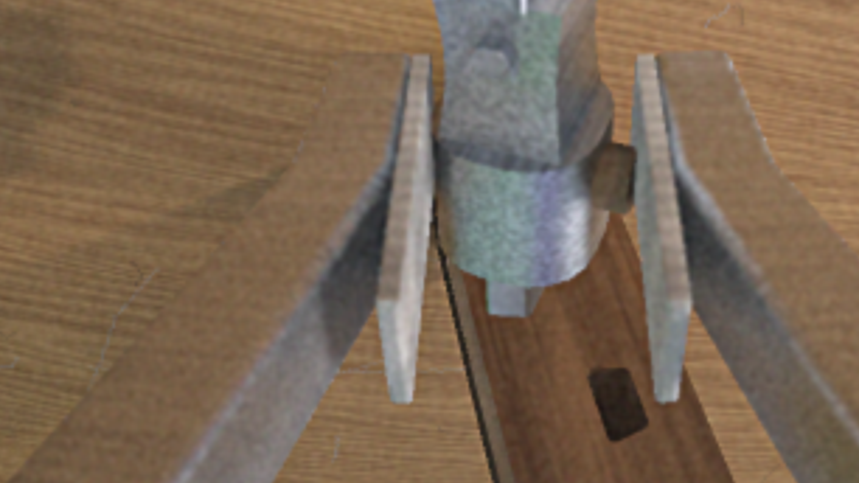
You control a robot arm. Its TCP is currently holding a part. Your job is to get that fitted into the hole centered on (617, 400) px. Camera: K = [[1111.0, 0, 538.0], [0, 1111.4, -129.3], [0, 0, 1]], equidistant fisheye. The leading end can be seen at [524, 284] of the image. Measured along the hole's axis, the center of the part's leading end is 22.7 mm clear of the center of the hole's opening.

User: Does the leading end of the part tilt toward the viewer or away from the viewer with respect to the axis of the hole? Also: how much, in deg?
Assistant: toward, 1 degree
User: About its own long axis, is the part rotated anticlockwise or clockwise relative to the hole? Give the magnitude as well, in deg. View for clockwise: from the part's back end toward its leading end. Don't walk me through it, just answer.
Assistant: clockwise, 33 degrees
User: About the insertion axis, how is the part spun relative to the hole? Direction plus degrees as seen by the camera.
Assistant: CW 33°
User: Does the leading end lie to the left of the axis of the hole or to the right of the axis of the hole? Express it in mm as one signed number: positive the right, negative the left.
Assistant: -12.5
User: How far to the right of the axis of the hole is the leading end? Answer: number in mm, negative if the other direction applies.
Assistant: -12.5
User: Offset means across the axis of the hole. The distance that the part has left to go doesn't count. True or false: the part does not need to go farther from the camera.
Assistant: True
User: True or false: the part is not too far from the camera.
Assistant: False
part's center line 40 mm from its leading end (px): [522, 24]
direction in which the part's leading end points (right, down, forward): [0.00, 0.90, 0.44]
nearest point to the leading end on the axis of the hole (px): [624, 296]
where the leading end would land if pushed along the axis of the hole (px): [527, 389]
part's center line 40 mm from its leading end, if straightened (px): [516, 27]
